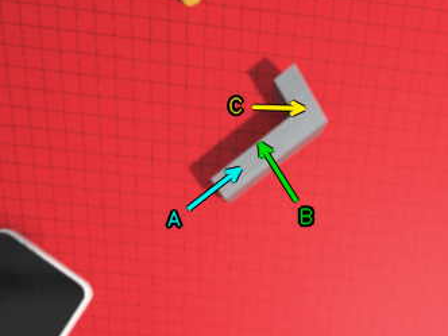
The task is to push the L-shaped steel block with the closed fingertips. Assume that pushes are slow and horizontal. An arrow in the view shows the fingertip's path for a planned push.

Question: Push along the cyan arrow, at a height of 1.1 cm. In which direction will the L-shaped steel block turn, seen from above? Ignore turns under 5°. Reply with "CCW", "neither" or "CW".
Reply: neither
